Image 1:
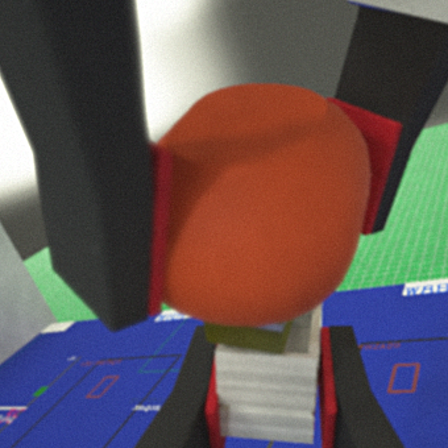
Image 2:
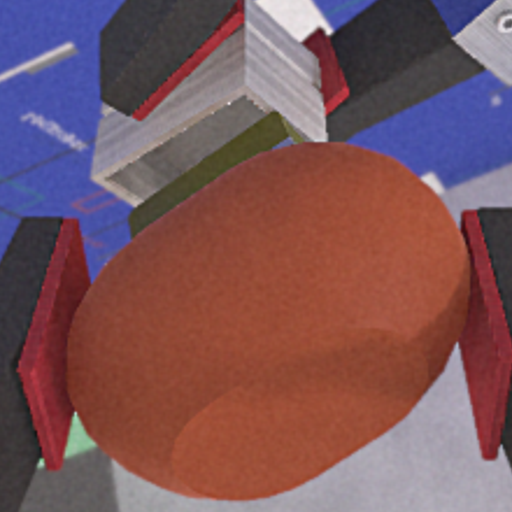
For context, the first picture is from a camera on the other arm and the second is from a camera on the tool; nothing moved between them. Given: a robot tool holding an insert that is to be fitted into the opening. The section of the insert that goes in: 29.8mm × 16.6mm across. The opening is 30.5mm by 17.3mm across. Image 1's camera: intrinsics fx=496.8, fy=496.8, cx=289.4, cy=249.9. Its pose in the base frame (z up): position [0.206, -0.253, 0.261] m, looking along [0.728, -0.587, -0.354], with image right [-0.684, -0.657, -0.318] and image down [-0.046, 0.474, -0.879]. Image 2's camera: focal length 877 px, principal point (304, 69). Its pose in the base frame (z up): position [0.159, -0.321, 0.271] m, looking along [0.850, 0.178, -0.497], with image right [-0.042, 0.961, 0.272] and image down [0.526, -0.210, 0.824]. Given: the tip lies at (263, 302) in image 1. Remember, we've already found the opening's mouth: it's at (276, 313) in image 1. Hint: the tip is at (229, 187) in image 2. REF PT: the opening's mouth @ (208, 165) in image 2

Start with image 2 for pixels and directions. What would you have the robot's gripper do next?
Tilt the insert's rear end 12° to the left and 11° away from the viewer, pivoting on its tip. Turn it 7° anticlockwise, as seen from its rear end. Move the insert 3.6 mm to the left. Then push it straight in.
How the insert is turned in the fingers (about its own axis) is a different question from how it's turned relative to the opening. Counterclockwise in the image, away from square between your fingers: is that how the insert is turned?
Yes
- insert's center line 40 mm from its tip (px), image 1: (252, 143)
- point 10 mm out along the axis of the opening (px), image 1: (276, 276)
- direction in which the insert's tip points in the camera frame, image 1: [0.02, 0.78, 0.62]
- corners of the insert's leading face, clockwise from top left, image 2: (131, 209), (273, 110), (323, 165), (189, 257)
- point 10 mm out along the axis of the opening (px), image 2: (206, 214)
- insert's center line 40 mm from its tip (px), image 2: (293, 387)
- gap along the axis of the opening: 4.3 mm
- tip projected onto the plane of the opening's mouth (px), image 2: (229, 166)
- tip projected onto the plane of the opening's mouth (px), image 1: (263, 318)
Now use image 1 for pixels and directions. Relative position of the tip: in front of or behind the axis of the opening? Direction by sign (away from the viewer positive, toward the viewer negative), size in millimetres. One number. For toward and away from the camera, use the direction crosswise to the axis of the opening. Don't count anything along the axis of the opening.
-2.2
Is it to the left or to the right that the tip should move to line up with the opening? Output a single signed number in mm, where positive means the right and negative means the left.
2.9
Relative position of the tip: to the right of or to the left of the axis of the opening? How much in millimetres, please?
left, 2.9 mm
